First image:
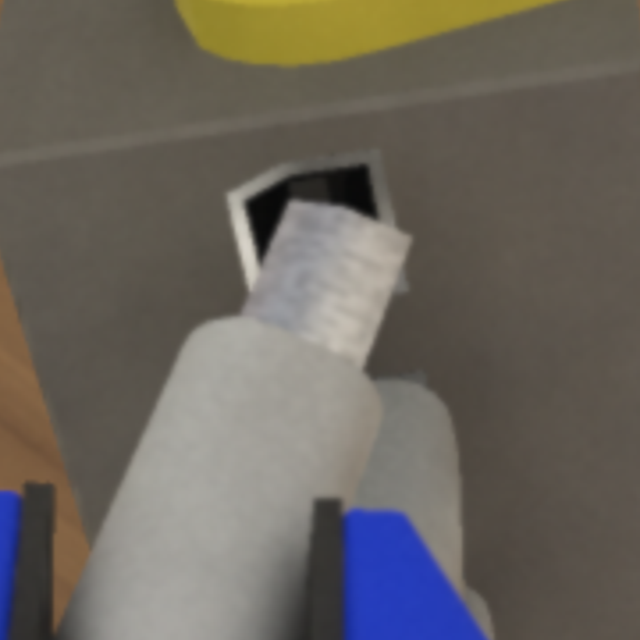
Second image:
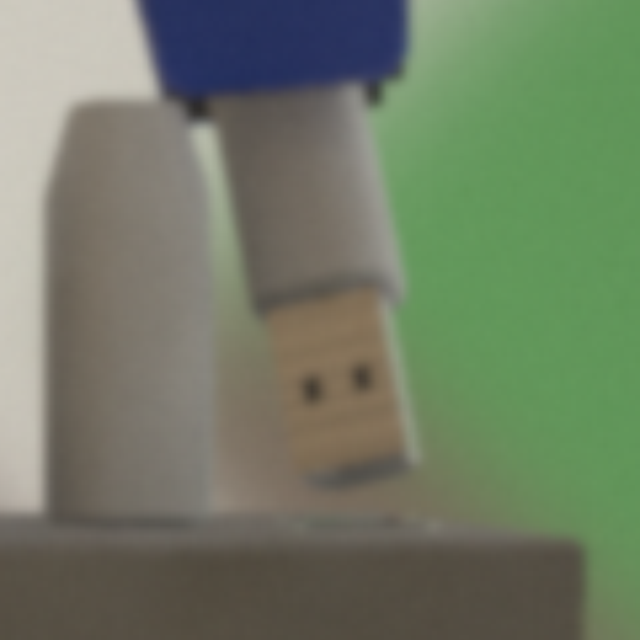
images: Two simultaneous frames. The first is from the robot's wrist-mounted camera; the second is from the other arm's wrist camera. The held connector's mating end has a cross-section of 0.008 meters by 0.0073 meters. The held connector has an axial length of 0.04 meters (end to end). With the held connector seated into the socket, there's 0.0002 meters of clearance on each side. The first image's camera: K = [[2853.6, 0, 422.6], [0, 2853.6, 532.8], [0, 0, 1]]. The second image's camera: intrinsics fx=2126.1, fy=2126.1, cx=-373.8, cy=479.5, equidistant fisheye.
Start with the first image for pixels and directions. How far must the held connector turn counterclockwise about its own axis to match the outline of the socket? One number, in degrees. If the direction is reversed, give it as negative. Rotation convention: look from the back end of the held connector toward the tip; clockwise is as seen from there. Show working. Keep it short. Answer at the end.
Across its tip, its midline runs from [277, 229] to [392, 279]
Matched to the socket, that would run from [276, 253] to [394, 256]
So it's rolled about 30° clockwise
So: 30
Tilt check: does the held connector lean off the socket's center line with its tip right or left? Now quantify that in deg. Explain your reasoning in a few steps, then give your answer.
Tip at [335, 254]
20 mm back along its center line: [237, 494]
If it were straight, that would be at [330, 461]
The difference has a component of 92.6 px left
At about 18.69 px/mm, that's 92.6 / 18.69 = 5.0 mm
Its back end leans asin(5.0 / 20) = 14° that way, so its tip points right
So: 14 degrees right
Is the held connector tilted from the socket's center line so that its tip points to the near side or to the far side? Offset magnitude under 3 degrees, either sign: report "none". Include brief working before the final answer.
Tip at [335, 254]
20 mm back along its center line: [237, 494]
If it were straight, that would be at [330, 461]
The difference has a component of 45.4 px to the far side
At about 14.79 px/mm, that's 45.4 / 14.79 = 3.1 mm
Its back end leans asin(3.1 / 20) = 9° that way, so its tip points to the near side
So: near side
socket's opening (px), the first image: [316, 232]
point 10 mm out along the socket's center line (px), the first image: [313, 327]
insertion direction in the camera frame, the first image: [-0.01, -0.63, 0.78]
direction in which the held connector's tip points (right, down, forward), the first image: [0.24, -0.71, 0.66]
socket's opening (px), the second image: [351, 522]
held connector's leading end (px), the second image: [362, 475]
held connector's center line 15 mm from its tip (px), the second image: [322, 267]
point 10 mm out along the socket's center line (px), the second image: [352, 376]
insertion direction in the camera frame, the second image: [0.00, 1.00, 0.03]
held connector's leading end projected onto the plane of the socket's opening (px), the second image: [361, 523]
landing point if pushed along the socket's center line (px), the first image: [335, 224]
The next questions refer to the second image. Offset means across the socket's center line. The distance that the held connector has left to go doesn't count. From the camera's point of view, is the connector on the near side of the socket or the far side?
The near side.
